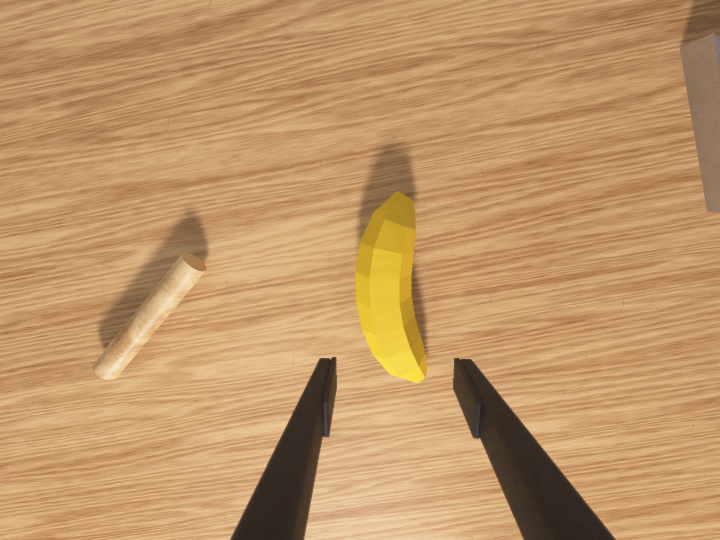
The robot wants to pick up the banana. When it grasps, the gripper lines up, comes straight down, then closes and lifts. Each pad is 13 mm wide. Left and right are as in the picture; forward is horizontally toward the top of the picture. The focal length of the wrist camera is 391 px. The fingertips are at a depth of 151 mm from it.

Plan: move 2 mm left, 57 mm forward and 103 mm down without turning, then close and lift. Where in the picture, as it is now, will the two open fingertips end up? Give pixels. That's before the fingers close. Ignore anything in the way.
[346, 206] and [419, 206]

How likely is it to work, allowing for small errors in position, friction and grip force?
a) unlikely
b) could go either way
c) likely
b
